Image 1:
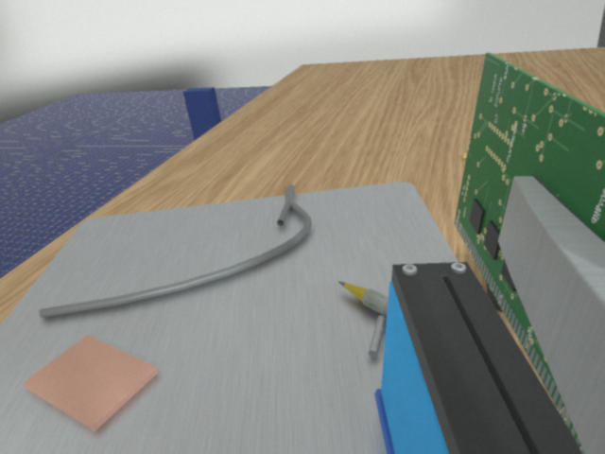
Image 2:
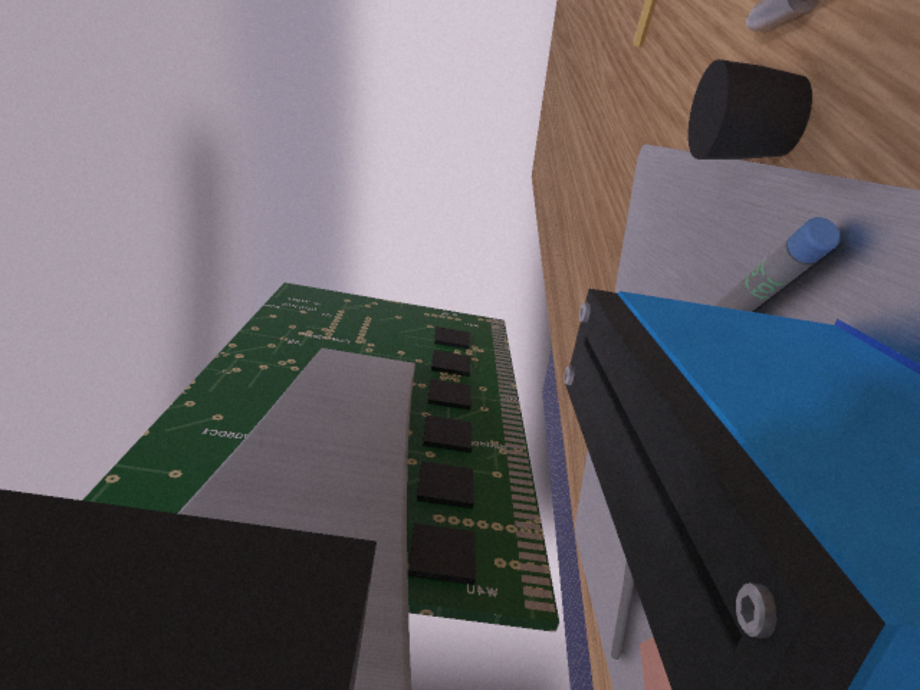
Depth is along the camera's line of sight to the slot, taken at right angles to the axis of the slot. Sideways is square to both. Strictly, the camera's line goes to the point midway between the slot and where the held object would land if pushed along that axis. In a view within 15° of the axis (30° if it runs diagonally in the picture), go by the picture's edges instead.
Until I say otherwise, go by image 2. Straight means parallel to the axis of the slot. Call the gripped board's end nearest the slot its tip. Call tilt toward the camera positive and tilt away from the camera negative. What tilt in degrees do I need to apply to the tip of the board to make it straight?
+2°

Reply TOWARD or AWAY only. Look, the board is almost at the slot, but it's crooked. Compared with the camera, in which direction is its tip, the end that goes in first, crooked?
AWAY
